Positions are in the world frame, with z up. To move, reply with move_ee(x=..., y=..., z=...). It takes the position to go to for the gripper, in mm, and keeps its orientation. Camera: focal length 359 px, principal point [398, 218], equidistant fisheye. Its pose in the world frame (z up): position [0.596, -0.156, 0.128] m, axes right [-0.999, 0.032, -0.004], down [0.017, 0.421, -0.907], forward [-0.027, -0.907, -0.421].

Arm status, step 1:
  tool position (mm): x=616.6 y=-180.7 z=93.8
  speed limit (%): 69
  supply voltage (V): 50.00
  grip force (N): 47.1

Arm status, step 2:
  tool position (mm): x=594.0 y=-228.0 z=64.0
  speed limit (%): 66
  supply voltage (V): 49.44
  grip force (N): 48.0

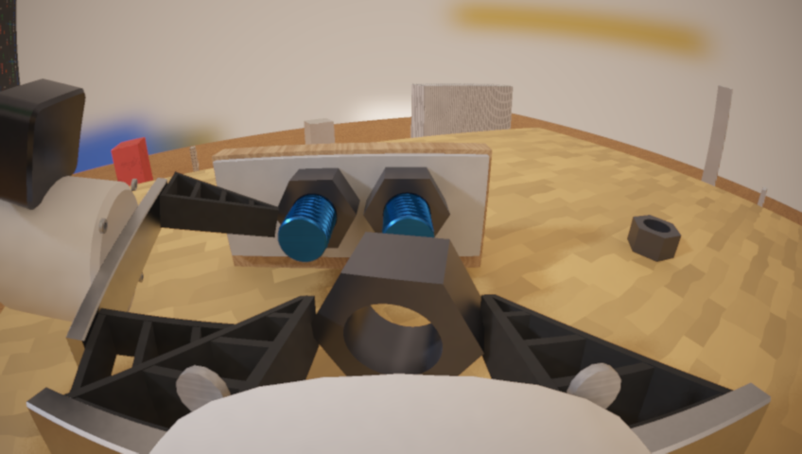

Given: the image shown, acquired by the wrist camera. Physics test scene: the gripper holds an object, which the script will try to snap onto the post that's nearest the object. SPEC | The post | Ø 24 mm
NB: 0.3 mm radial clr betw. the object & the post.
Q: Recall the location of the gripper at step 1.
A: x=616.6 y=-180.7 z=93.8

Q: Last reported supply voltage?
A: 49.44 V
